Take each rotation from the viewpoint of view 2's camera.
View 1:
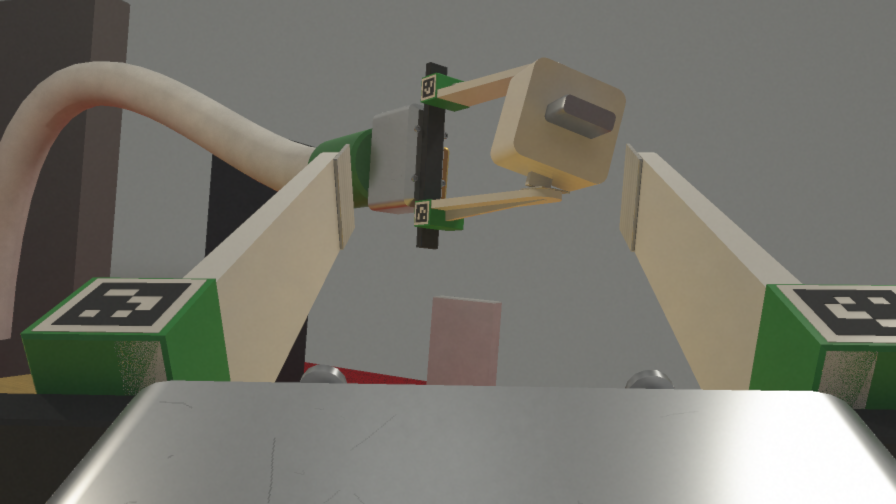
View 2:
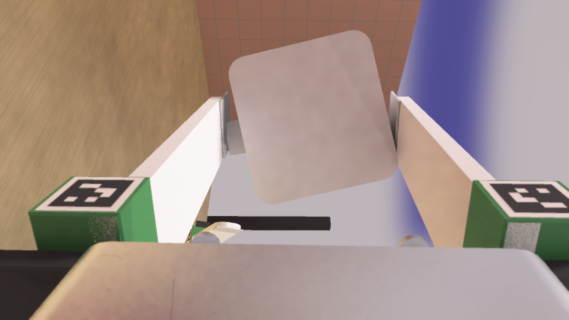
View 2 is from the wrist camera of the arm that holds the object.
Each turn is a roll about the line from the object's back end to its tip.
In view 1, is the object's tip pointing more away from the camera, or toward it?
toward
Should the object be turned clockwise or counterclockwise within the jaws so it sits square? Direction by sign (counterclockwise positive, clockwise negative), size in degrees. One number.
-13
